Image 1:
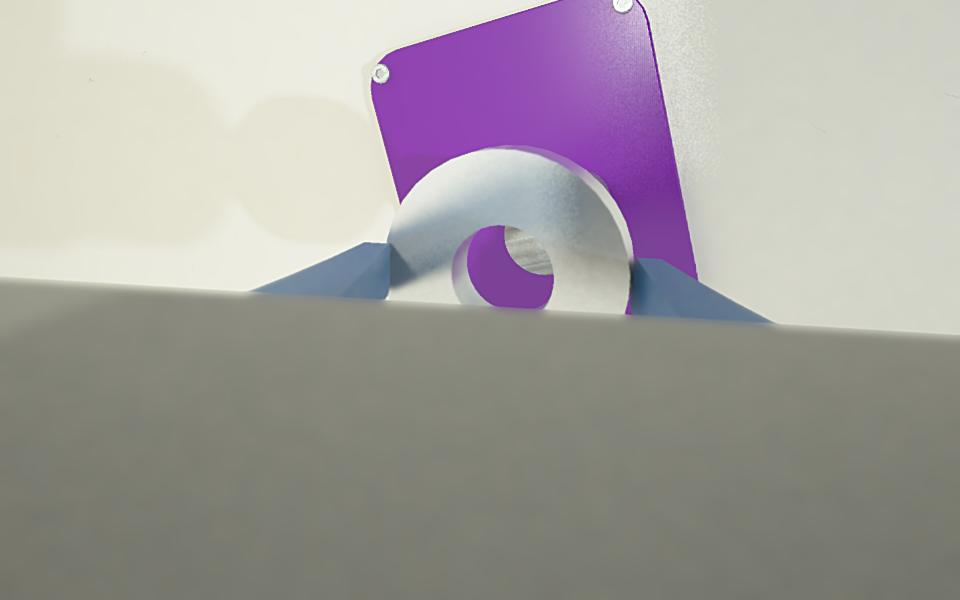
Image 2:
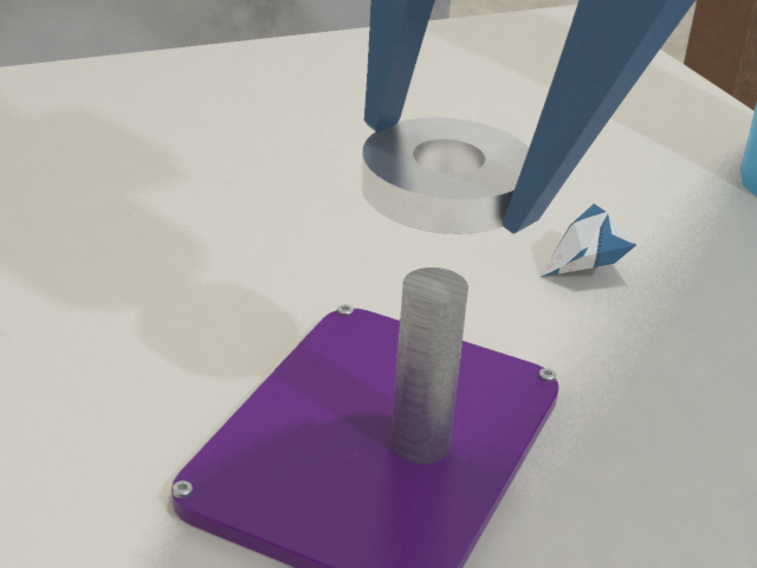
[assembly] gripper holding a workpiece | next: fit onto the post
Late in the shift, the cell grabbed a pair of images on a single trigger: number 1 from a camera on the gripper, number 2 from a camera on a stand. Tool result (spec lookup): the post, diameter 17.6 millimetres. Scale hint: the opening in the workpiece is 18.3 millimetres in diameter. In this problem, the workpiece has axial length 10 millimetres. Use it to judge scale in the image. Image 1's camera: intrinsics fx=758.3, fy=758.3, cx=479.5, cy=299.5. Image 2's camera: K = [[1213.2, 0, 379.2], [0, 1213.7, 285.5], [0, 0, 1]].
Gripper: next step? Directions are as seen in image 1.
It's lined up and straight, so guide it straight on.
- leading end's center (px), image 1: (514, 264)
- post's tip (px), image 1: (543, 235)
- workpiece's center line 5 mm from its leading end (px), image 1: (508, 271)
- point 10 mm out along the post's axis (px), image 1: (533, 244)
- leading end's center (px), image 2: (445, 190)
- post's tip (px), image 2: (435, 284)
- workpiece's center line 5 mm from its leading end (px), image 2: (447, 172)
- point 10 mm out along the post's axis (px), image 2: (438, 253)
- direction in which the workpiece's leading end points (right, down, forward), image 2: [-0.06, 0.83, 0.55]
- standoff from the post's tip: 29.1 mm
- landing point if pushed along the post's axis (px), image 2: (436, 285)
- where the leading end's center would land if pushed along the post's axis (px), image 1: (544, 235)
